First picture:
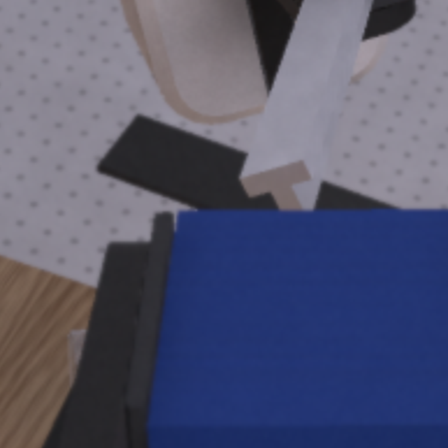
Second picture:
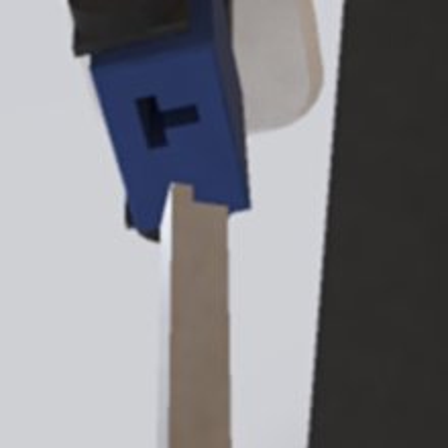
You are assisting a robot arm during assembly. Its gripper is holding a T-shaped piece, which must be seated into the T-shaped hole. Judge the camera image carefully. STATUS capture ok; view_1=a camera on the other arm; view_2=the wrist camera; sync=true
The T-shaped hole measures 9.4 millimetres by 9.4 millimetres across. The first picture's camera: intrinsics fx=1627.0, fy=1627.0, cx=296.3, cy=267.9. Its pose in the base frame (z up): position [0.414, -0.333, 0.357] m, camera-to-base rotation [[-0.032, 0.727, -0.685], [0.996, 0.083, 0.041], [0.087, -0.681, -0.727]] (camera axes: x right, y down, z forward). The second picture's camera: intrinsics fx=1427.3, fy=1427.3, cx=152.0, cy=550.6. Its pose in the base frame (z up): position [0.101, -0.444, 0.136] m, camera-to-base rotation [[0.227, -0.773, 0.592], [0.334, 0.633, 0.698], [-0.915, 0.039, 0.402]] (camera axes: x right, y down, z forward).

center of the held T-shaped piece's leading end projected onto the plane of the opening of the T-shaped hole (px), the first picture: (281,314)
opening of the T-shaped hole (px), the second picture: (169,118)
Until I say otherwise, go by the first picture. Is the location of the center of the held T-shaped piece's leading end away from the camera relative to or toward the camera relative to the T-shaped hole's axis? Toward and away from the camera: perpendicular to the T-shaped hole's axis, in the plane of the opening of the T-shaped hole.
away
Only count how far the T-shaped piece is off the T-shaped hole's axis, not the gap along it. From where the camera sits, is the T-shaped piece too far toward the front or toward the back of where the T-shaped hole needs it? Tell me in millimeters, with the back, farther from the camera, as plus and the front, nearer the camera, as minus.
+4 mm
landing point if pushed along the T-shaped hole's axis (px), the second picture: (193,114)
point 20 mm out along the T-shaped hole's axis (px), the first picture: (283,196)
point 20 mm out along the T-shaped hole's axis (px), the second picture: (170,190)
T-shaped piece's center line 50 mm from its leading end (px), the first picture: (341,17)
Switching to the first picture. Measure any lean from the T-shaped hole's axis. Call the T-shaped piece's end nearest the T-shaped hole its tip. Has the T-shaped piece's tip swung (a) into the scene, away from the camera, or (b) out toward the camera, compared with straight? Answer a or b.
a
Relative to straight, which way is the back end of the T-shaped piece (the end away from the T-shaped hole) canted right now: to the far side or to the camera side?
Camera side
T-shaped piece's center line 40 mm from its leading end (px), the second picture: (195,425)
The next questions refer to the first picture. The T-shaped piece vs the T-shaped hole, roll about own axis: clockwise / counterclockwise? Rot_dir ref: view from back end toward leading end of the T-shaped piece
clockwise
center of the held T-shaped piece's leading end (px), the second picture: (196,209)
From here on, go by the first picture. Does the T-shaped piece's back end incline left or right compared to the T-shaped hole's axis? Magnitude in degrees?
right, 9°
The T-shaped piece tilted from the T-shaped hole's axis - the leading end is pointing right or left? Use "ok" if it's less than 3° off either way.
left
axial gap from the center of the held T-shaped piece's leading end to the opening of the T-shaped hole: 26 mm
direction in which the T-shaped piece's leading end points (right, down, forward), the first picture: [-0.17, 0.58, -0.80]
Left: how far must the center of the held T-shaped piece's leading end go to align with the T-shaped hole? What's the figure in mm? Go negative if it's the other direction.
0
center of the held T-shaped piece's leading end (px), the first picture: (285,197)
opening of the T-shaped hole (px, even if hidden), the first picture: (280,286)
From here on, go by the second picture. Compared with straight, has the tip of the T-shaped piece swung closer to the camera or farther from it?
closer
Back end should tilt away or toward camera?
toward
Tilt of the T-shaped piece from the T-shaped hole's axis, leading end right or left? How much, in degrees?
right, 1°
